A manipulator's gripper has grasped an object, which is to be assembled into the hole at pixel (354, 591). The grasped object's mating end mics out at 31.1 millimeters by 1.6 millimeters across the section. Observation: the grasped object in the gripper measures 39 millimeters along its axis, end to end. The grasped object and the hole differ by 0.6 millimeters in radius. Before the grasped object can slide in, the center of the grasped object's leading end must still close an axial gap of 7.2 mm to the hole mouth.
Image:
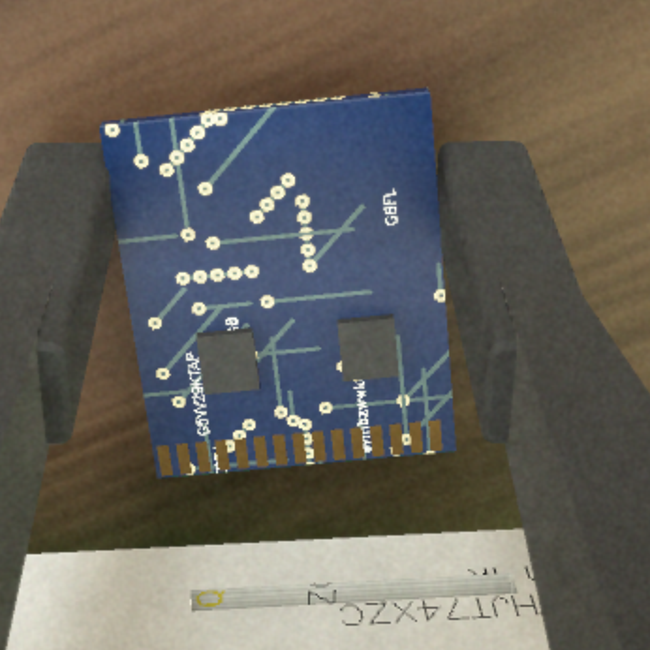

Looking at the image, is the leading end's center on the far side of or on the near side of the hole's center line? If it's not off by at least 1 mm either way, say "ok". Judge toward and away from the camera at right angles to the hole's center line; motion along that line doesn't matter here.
far side

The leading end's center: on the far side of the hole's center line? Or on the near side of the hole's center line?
far side

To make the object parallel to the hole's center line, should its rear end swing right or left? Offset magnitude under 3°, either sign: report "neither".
right

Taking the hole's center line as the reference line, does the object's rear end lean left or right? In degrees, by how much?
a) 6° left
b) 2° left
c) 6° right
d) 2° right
a

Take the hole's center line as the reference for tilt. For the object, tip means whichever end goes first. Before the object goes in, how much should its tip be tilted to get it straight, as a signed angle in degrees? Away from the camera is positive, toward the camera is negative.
+6°

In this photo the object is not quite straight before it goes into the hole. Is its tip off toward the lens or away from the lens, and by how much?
Toward the lens, 6°

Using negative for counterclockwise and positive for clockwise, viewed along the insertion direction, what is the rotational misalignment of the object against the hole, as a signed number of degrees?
+4°

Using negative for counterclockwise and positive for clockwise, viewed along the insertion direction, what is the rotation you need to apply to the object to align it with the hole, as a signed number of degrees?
-4°
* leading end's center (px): (306, 461)
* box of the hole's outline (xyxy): [190, 573, 517, 611]
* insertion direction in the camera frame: [0.00, 0.88, 0.47]
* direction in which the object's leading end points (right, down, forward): [0.11, 0.93, 0.36]
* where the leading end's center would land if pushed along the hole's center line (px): (305, 515)
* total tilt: 9°
